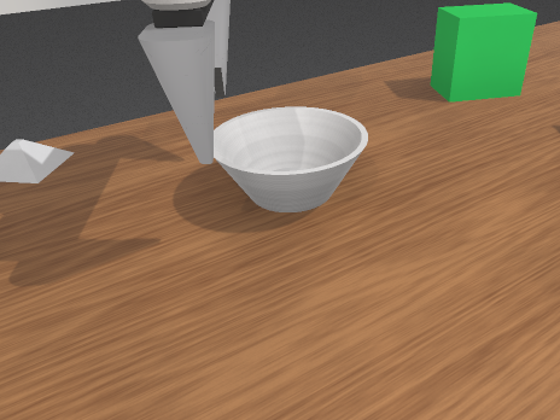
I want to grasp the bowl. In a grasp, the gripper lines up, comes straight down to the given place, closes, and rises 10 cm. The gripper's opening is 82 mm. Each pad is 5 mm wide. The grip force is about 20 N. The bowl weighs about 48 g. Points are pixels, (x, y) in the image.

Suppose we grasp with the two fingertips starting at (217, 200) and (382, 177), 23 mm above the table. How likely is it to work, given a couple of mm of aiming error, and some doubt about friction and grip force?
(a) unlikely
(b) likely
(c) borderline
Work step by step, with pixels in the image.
Way in: clear.
The fingers overlap it by 11 mm from their tips.
They meet a corner or a slope.
That's too steep for friction to hold.
Answer: a
